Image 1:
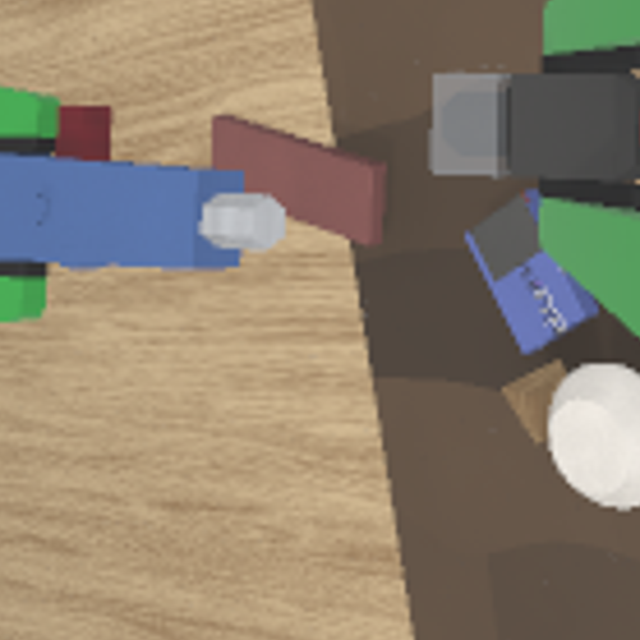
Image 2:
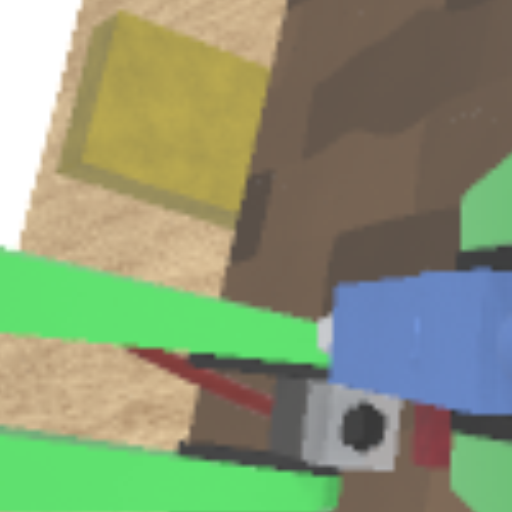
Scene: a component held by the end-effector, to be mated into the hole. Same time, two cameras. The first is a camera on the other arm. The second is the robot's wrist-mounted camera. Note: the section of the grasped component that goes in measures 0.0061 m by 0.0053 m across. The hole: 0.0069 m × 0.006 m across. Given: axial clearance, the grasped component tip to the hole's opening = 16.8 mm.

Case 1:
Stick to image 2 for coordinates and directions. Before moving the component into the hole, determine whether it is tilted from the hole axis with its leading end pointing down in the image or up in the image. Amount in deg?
0 degrees
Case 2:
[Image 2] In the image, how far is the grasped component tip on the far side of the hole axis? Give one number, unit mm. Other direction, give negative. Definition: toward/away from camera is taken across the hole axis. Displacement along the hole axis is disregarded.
-11.5
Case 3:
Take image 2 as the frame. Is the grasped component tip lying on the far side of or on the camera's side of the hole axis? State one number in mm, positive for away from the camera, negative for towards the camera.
-11.5
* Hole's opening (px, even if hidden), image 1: (459, 124)
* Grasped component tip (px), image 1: (269, 223)
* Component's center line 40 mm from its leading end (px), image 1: (28, 206)
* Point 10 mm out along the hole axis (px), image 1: (387, 122)
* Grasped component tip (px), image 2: (338, 335)
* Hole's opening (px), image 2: (363, 427)
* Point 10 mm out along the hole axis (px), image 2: (393, 433)
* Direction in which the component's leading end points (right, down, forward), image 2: [-0.48, -0.01, 0.88]
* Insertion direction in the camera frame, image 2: [-0.48, -0.01, 0.88]
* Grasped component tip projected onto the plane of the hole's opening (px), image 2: (290, 332)
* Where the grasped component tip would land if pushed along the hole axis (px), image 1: (391, 231)
